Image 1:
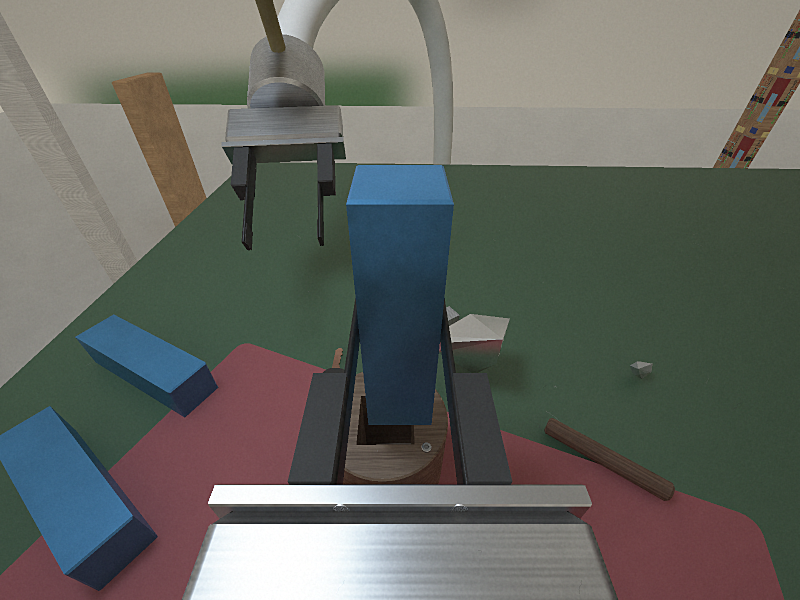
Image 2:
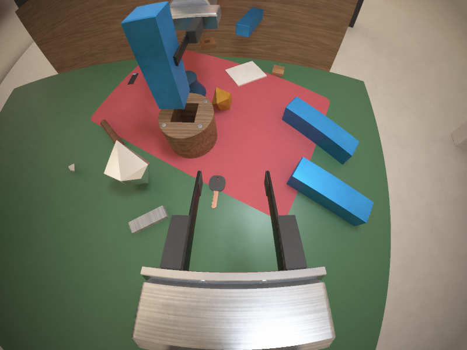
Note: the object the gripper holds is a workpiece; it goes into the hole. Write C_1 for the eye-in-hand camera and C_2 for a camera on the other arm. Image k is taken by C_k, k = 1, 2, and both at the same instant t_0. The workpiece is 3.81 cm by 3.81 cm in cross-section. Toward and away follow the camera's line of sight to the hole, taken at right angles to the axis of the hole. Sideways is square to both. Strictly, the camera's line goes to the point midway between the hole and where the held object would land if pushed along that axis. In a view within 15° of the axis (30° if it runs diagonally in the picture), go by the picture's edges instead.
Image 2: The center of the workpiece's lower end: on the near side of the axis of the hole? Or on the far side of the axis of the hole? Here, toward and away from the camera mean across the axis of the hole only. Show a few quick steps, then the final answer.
Image 2: tip at (175, 99), hole at (184, 112)
Image 1: tip at (399, 399), hole at (386, 418)
Let g be the gap along the axis, d the offset away from image 2's camera, and s the offset to the right in image 2
s ≈ -7.1 mm
In image 2 it looks 22.9 mm out along the axis: 0.65 g + 0.76 d + 0.01 s = 22.9
In image 1 it looks 11.3 mm out along the axis: 0.53 g - 0.77 d - 0.35 s = 11.3
Solving: g = 27.0 mm, d = 7.1 mm
So: Far side
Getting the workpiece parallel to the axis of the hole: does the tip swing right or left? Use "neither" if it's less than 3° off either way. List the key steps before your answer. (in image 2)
Tip at (175, 99)
50 mm back along its center line: (166, 74)
If it were straight, that would be at (166, 74)
The difference has a component of 0.0 px left
At about 0.78 px/mm, that's 0.0 / 0.78 = 0.0 mm
Its upper end leans asin(0.0 / 50) = 0° that way
So: neither
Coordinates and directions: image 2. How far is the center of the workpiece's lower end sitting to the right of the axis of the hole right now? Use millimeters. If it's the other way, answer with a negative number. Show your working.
Tip at (175, 99), hole at (184, 112)
Gap along the axis ≈ 26.9 mm
Pushed straight in, it lands at (179, 110)
Its miss has a component of 4.6 px left
Scale that way ≈ 0.64 px/mm
Offset = 4.6 / 0.64 = 7.2 mm
So: -7.2
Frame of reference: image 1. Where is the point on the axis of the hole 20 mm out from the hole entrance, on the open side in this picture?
(385, 401)
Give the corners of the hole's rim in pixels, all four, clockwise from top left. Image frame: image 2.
(175, 102), (198, 103), (194, 122), (170, 122)
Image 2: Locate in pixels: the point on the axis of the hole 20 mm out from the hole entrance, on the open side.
(181, 104)
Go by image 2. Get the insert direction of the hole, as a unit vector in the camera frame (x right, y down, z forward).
[0.01, 0.35, 0.93]
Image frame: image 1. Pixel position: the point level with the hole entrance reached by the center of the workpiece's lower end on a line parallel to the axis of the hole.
(399, 422)
